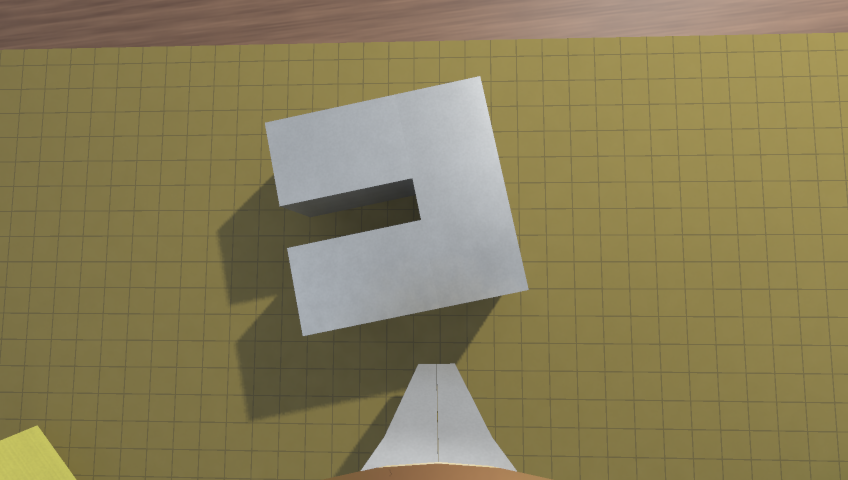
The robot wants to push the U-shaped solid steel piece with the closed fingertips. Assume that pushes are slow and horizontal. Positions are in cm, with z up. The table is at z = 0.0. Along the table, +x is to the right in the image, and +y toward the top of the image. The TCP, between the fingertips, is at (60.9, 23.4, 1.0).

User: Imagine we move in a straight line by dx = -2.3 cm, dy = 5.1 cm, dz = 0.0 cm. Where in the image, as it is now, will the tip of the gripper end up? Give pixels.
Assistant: (377, 234)

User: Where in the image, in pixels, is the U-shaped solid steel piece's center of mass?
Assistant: (402, 209)

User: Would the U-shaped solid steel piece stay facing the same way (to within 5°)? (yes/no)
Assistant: no

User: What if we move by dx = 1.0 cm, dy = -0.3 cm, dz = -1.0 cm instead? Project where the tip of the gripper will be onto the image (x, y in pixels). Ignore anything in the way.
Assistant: (463, 372)
